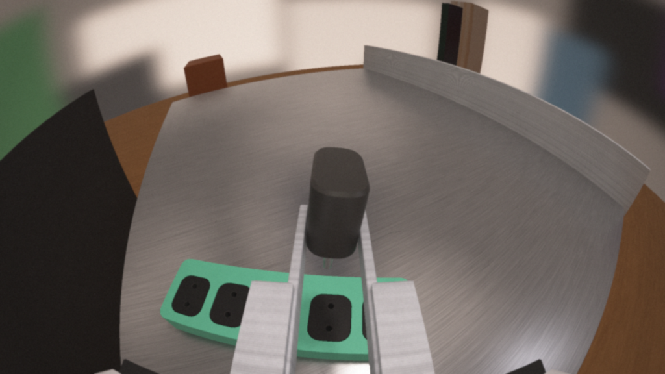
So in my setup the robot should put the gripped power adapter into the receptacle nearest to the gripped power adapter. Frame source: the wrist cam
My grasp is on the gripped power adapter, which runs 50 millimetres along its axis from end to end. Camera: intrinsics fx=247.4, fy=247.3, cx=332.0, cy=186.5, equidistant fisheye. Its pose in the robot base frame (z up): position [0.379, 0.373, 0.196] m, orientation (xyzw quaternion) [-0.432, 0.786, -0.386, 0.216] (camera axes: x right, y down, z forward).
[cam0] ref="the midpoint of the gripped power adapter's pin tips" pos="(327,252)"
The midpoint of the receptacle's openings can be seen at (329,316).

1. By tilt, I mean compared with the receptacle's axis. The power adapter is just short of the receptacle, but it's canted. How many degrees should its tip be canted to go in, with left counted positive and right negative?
-7°
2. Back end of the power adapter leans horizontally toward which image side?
Right
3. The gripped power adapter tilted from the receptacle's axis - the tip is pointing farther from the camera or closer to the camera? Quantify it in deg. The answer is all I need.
5° closer
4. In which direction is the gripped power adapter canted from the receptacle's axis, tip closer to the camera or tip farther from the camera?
Closer
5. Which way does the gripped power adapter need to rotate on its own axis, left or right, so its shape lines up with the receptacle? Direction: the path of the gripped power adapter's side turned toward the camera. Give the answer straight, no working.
Left
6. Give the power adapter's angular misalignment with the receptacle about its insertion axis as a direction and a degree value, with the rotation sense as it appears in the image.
anticlockwise 4 deg
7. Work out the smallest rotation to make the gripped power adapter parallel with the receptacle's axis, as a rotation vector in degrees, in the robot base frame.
[-9, -1, 0]
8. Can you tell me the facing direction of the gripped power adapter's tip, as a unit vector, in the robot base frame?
[-0.02, 0.15, -0.99]
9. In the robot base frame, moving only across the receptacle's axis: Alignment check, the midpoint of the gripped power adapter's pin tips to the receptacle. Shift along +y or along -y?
+y
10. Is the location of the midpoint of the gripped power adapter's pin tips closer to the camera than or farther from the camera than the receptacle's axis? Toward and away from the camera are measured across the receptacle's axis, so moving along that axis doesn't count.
Farther
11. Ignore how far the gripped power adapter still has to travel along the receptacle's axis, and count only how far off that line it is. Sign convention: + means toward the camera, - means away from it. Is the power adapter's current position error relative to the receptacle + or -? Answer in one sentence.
The error is -.
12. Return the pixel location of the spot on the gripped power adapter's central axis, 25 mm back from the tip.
(332,215)
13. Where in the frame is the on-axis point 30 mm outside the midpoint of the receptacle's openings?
(329,299)
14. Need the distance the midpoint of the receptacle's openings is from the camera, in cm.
19.3 cm
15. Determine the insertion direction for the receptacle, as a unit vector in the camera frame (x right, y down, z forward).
[0.01, 0.79, 0.61]
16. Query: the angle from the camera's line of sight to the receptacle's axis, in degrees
22
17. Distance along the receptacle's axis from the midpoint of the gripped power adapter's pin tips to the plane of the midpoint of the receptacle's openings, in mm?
75 mm
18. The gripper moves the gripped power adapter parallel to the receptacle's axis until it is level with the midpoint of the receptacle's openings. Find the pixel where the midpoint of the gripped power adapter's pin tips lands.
(329,310)
